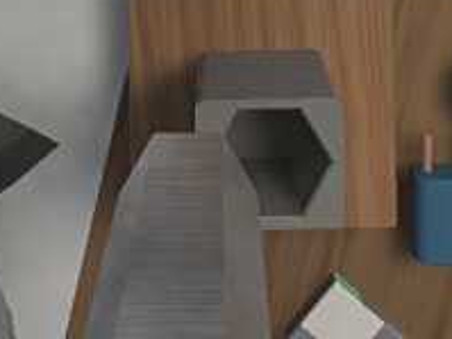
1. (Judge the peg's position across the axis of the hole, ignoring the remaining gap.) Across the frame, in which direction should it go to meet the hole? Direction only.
right
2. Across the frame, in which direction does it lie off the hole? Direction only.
left
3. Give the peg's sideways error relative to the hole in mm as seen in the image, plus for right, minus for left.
-25 mm
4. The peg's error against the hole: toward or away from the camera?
Toward
